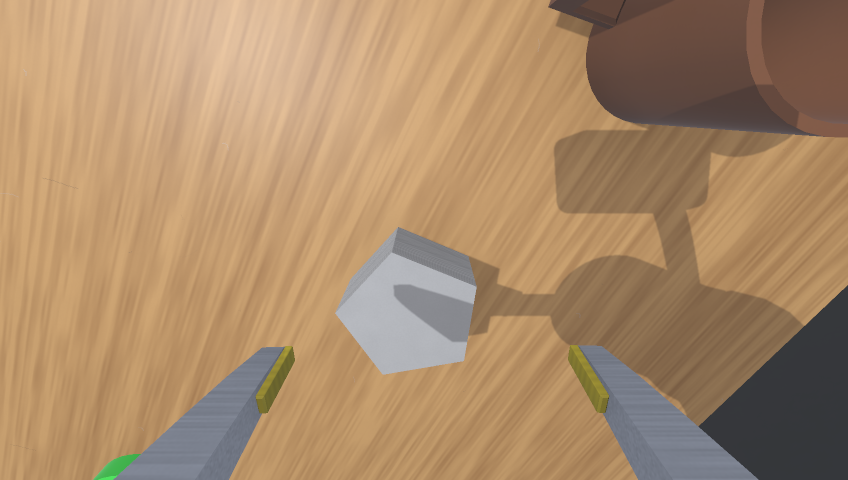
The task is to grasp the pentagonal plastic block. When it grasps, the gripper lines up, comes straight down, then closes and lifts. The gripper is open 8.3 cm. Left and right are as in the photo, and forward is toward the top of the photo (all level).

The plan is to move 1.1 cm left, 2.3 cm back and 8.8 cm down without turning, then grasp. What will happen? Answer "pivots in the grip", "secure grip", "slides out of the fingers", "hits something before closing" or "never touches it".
secure grip

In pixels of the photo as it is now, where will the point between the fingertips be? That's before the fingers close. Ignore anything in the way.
[410, 284]

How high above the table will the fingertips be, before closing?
1.7 cm
